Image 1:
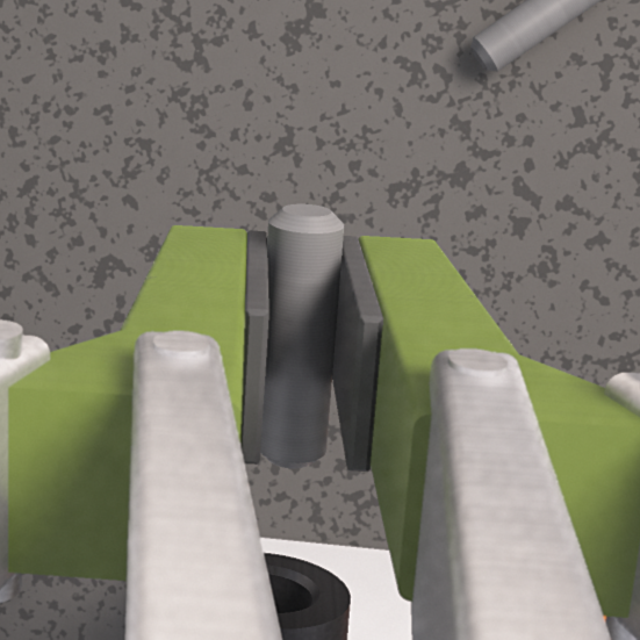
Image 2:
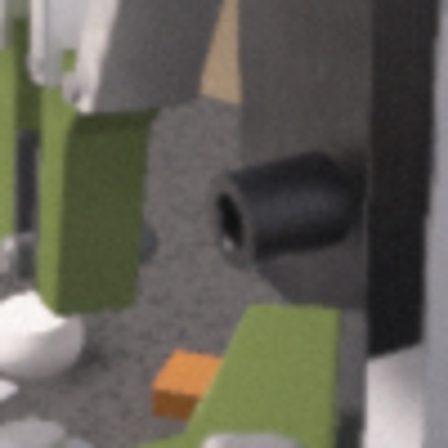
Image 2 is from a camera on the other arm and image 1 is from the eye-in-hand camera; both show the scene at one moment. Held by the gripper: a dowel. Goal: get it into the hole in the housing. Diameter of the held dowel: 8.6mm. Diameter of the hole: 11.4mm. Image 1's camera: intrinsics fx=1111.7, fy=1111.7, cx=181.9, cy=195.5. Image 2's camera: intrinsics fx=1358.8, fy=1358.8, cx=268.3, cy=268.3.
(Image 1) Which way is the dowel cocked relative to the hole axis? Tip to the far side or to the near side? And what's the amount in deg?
far side, 8°
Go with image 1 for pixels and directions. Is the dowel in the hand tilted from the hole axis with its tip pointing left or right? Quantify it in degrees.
0°
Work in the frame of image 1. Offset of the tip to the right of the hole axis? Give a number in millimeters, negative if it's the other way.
1.7
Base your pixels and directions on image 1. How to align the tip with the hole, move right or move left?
left
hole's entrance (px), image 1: [266, 587]
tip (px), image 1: [289, 457]
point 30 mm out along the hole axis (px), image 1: [284, 347]
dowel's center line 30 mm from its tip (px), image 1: [306, 217]
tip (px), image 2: [152, 240]
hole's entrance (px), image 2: [229, 222]
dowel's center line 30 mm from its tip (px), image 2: [7, 259]
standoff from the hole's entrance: 16.4 mm
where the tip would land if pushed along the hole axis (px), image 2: [225, 221]
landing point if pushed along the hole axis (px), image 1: [280, 587]
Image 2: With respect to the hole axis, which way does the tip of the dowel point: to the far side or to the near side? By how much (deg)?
far side, 5°
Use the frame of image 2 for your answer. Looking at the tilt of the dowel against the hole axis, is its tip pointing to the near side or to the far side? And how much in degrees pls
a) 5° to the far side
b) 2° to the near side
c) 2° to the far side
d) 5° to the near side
a
